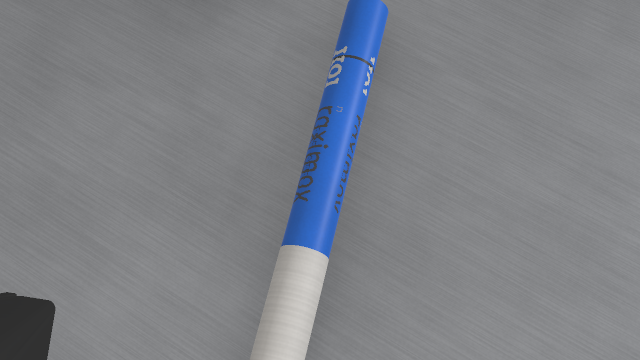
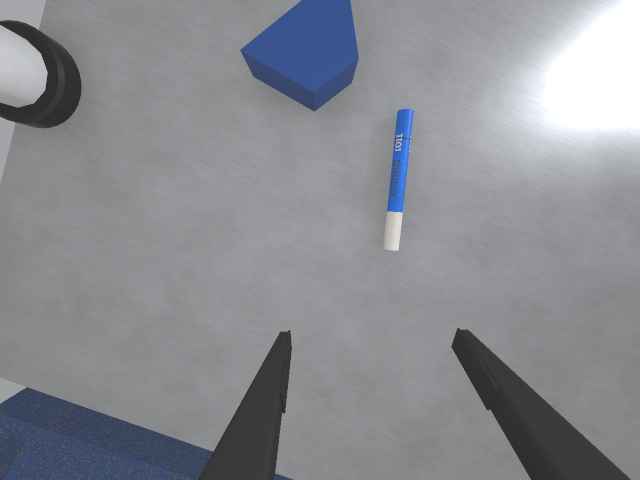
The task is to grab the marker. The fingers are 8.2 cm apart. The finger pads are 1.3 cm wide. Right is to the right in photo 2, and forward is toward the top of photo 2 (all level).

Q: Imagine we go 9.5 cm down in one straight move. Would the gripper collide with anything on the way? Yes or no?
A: No
